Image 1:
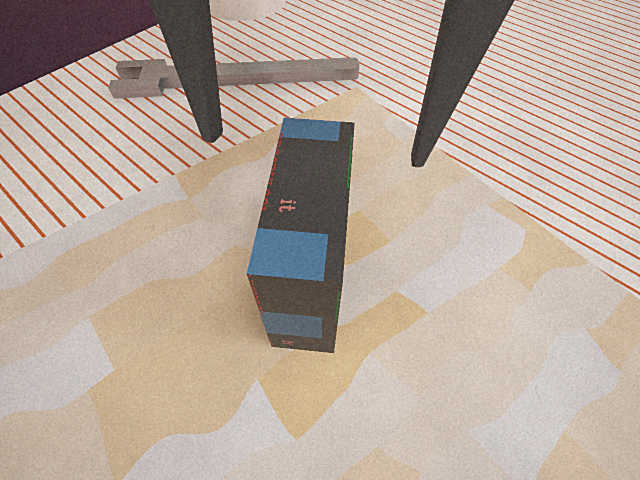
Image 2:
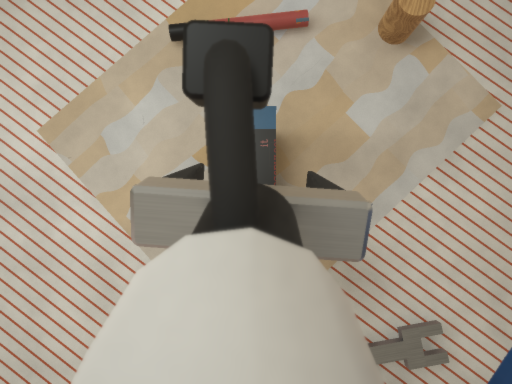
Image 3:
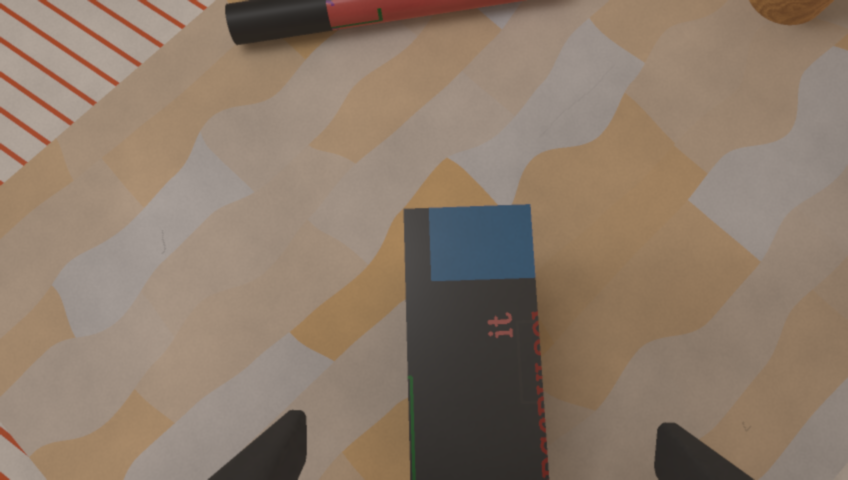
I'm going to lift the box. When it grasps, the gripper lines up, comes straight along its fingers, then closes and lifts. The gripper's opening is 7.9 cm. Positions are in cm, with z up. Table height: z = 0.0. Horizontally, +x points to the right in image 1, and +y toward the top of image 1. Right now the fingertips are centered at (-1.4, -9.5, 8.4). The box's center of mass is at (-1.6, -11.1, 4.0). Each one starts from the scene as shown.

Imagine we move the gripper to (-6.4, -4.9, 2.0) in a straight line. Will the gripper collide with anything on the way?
Yes

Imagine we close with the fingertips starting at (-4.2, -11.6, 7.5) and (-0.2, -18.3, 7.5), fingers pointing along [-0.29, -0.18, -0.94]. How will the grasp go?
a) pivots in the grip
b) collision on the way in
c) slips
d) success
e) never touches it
c

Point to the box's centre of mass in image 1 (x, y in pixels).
(310, 242)
